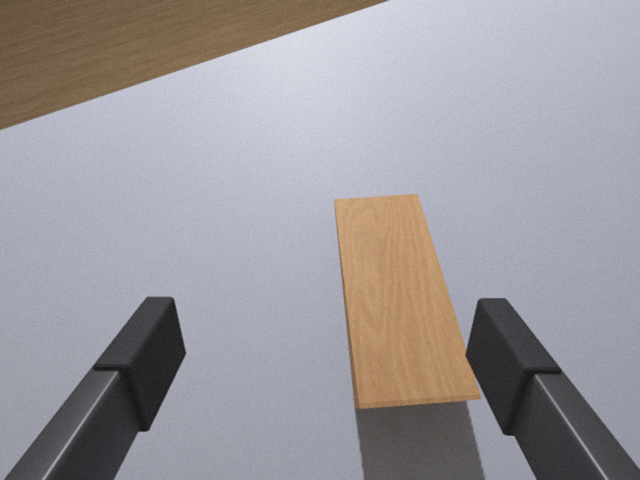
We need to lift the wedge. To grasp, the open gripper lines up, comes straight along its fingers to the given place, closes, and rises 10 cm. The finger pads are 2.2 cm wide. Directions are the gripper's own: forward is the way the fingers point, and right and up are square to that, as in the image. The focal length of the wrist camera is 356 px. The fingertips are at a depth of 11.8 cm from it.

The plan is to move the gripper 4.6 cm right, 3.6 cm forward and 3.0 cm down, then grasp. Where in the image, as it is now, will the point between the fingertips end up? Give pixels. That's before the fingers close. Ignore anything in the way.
(426, 328)

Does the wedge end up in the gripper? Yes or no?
Yes
